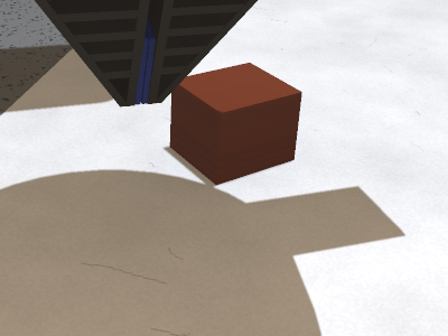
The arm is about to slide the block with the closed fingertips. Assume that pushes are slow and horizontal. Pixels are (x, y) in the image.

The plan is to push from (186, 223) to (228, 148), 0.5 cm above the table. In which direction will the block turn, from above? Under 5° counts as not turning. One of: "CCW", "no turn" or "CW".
no turn

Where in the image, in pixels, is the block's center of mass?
(233, 120)

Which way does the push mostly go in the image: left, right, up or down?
up
